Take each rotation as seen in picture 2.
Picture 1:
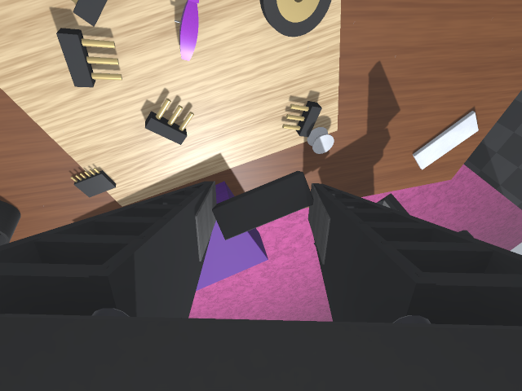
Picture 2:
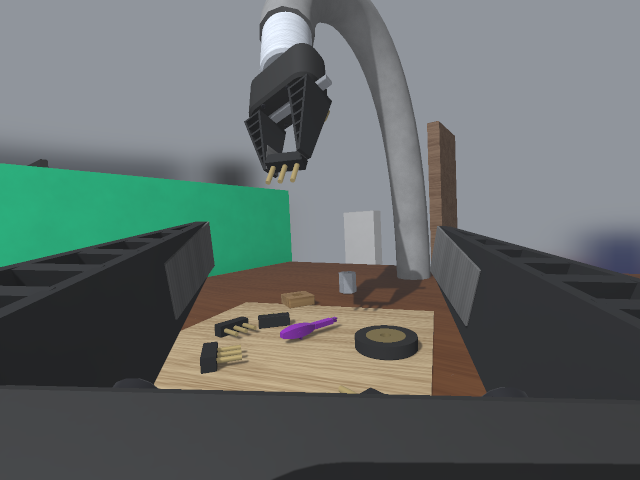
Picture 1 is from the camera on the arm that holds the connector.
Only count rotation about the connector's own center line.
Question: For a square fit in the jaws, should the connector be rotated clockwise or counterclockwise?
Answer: counterclockwise
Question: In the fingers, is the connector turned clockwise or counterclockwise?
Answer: clockwise
